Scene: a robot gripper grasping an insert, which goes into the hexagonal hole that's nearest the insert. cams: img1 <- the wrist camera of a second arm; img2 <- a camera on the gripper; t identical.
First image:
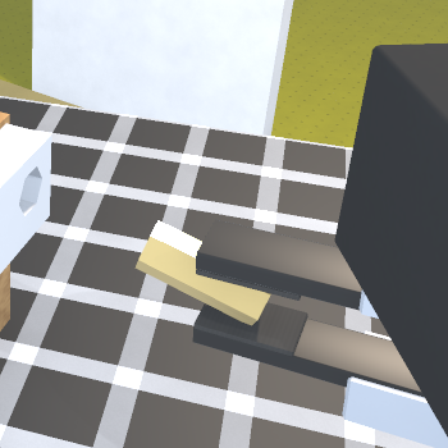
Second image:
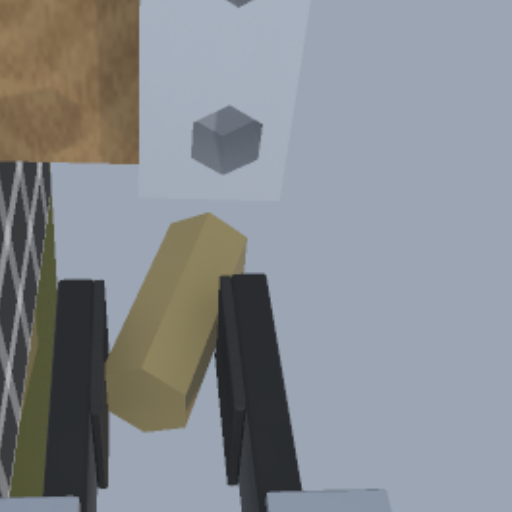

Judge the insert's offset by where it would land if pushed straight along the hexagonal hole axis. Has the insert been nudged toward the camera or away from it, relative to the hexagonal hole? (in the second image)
Toward it

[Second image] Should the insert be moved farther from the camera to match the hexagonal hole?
Yes

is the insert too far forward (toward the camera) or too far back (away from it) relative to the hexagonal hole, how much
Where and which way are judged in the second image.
too far forward, 4.8 mm

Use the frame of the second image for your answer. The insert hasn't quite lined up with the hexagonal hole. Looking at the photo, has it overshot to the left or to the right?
It has overshot to the left.

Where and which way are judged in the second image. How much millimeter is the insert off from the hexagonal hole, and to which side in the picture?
4.2 mm to the left

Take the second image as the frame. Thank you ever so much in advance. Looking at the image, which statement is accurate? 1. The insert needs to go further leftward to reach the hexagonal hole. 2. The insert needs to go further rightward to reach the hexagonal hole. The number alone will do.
2

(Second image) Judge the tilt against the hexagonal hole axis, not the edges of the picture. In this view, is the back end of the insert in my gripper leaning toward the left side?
Yes

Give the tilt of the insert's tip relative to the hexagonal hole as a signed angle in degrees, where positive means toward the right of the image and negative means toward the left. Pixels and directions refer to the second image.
+16°

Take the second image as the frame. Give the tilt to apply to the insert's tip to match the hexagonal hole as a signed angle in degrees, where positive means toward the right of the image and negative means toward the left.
-16°

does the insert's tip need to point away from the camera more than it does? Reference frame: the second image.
yes
